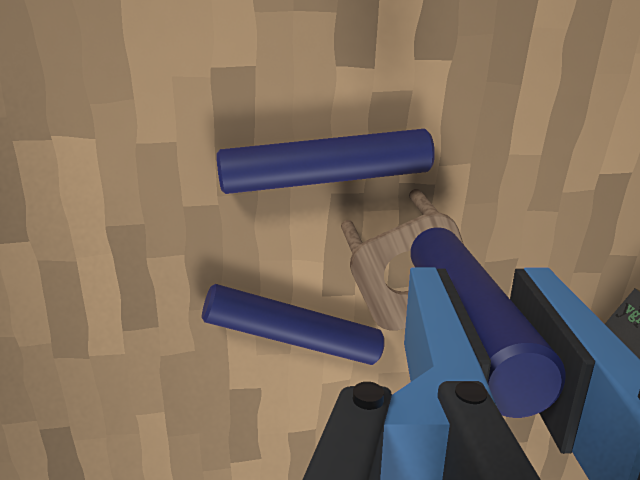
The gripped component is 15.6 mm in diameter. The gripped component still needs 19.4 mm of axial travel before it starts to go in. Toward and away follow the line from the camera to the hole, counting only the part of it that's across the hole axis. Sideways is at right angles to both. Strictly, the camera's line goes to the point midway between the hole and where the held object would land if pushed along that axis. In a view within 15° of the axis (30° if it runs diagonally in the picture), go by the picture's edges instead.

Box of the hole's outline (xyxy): [383, 251, 432, 294]
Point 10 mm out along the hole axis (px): (416, 287)
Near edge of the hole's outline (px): (396, 255)

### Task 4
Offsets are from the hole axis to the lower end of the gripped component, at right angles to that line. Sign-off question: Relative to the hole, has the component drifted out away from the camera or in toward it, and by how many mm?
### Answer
In toward the camera, 15.3 mm

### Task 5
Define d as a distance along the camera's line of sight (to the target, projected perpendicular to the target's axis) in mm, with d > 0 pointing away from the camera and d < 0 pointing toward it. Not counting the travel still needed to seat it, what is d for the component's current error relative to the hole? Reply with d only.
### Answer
-15.3
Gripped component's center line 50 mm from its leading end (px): (482, 322)
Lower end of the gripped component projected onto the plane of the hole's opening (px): (416, 224)

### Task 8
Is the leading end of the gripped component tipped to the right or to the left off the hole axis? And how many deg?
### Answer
Right, 2 deg
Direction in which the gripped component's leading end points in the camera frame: [0.00, -0.31, 0.95]
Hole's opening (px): (408, 273)
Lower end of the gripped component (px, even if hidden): (434, 250)

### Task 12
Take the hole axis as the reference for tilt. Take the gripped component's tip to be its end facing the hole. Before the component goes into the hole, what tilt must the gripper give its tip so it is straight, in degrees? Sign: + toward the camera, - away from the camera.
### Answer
+11°
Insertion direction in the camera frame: [-0.13, -0.45, 0.89]
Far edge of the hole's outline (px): (419, 290)
